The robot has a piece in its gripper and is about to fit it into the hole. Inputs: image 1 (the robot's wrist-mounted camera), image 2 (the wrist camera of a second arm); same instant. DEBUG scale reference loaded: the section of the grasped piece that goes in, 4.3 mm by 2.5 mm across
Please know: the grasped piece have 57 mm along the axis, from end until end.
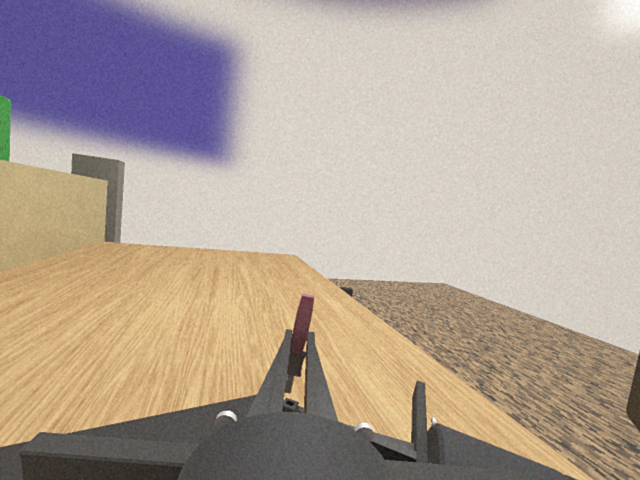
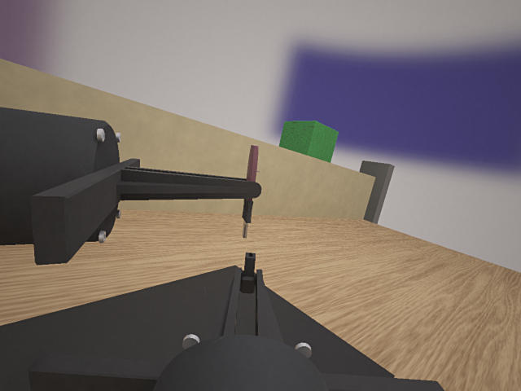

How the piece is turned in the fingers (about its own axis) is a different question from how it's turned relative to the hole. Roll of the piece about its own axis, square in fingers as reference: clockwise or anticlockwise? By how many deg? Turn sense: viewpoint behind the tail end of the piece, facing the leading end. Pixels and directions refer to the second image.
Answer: Hard to tell from this view: somewhere between 16° clockwise and 20° anticlockwise. I'd look again from closer, or from another side.

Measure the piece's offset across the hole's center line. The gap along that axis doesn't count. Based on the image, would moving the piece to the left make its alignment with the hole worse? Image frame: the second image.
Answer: Yes

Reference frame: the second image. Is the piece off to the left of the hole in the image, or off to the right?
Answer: It's off to the left.

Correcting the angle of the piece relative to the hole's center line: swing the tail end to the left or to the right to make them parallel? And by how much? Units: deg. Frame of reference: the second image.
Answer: 1° left

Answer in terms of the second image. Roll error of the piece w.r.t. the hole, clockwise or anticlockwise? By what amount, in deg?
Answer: Can't tell exactly from this view: somewhere between 3° clockwise and 33° anticlockwise. A closer look or another angle would help.

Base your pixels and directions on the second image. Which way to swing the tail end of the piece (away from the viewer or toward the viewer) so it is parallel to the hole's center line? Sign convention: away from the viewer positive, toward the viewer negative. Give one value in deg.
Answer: 7
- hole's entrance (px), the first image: [290, 403]
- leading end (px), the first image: [287, 391]
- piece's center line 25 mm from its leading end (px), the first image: [296, 351]
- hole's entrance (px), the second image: [250, 254]
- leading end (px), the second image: [244, 236]
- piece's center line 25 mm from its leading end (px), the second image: [248, 199]
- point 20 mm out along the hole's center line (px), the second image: [253, 224]
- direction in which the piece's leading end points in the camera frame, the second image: [-0.12, 0.96, 0.26]
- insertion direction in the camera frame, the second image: [-0.09, 0.99, 0.14]
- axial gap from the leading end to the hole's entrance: 11.6 mm
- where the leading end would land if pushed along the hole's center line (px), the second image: [242, 254]
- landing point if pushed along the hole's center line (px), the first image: [286, 409]
